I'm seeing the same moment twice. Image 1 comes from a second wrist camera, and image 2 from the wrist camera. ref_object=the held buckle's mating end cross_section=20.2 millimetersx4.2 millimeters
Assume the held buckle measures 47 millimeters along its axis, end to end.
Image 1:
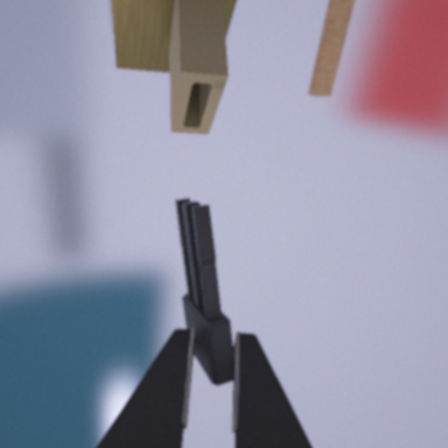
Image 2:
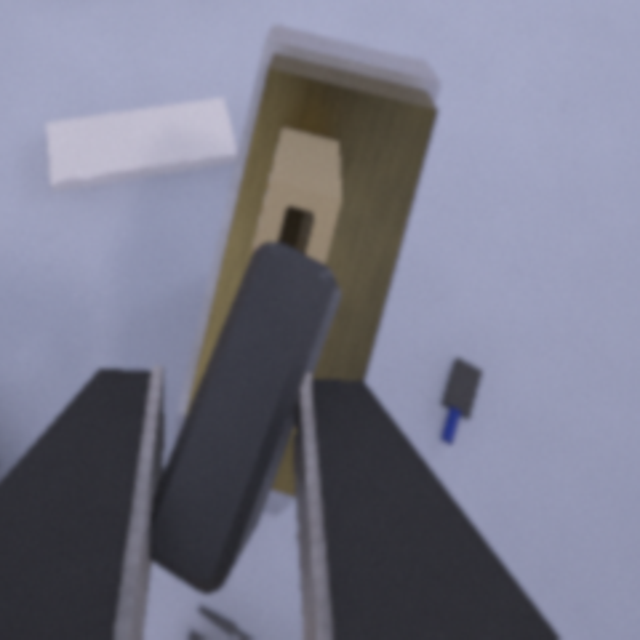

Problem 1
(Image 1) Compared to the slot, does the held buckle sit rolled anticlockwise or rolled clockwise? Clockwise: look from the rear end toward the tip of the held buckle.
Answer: Clockwise
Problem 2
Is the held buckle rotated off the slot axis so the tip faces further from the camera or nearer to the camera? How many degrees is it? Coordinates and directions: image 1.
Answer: Nearer, 30°
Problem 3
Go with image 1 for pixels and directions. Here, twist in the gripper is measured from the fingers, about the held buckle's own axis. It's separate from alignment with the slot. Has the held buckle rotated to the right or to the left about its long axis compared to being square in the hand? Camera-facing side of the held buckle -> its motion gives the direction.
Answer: Right
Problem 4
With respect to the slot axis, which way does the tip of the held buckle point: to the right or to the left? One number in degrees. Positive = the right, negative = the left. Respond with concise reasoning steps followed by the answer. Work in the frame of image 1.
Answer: Tip at (190, 202)
30 mm back along its center line: (204, 307)
If it were straight, that would be at (194, 319)
The difference has a component of 9.7 px to the right
At about 3.85 px/mm, that's 9.7 / 3.85 = 2.5 mm
Its rear end leans asin(2.5 / 30) = 5° that way, so its tip points to the left
Final answer: -5
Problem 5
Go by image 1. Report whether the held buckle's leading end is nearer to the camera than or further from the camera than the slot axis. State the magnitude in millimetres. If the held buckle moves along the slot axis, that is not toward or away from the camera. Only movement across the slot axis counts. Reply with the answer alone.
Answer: Nearer, 0.6 mm
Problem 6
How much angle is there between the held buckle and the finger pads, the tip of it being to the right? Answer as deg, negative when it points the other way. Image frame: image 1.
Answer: -9
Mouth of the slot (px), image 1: (196, 107)
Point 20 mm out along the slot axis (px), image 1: (199, 170)
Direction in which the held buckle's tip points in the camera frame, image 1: [-0.11, -0.97, -0.21]
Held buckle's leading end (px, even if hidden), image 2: (293, 373)
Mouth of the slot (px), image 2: (287, 265)
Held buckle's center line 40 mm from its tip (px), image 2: (252, 396)
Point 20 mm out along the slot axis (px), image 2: (280, 327)
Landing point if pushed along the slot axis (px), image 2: (301, 270)
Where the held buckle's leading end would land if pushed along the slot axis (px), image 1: (187, 106)
